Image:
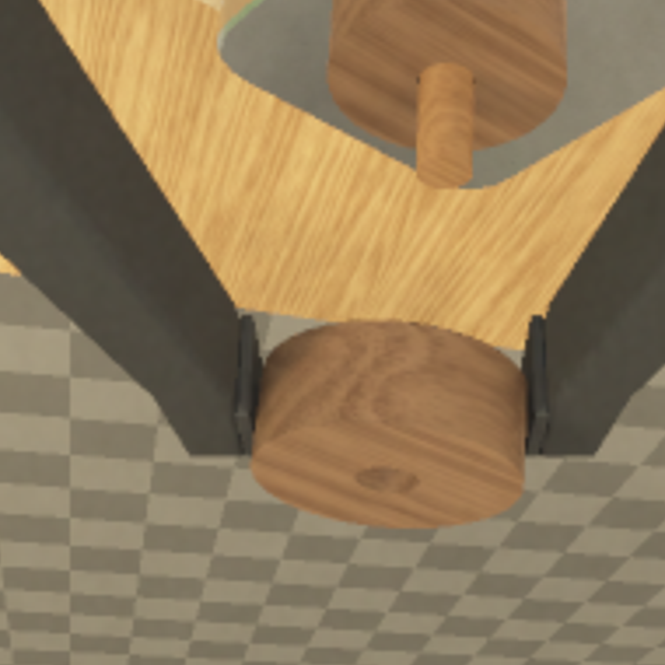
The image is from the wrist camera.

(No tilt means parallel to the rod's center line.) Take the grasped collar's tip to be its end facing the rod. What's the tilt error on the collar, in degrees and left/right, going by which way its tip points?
2.2° right

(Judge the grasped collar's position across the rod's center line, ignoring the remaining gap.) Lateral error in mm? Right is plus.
-6 mm

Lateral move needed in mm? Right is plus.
6 mm

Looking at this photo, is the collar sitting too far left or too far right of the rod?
It's sitting too far left.
